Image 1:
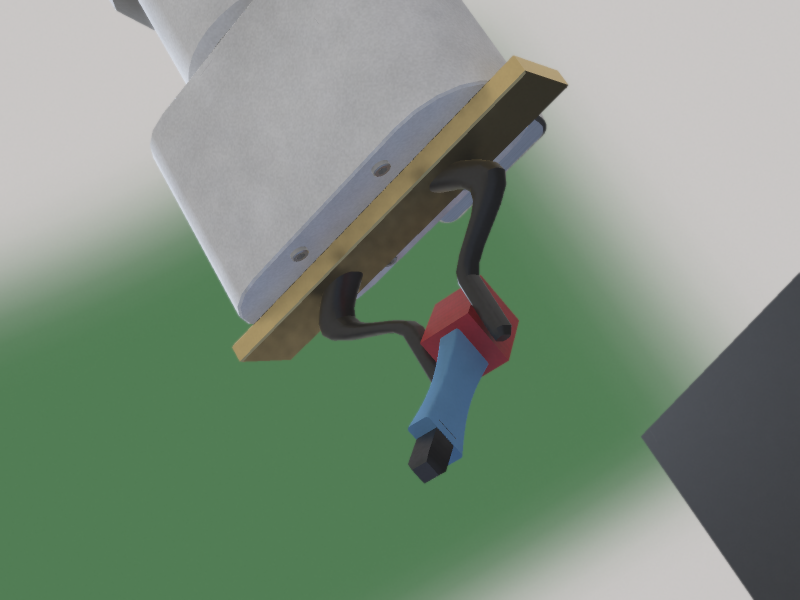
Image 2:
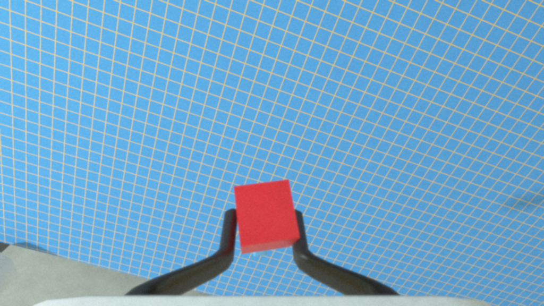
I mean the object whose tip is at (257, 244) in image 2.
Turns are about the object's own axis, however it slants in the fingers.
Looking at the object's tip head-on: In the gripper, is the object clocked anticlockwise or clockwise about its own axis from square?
clockwise
